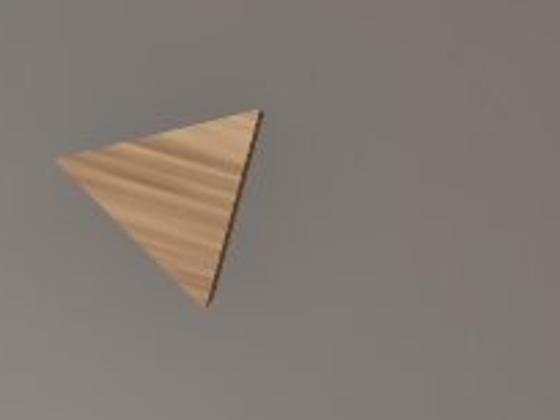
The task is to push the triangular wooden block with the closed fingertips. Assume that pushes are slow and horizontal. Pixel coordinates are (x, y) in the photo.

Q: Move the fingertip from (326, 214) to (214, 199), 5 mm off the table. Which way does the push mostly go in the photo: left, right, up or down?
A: left

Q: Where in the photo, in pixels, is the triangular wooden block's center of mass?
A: (178, 192)

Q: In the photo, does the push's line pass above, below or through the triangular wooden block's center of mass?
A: Through it

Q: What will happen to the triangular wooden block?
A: It slides along with almost no turn.
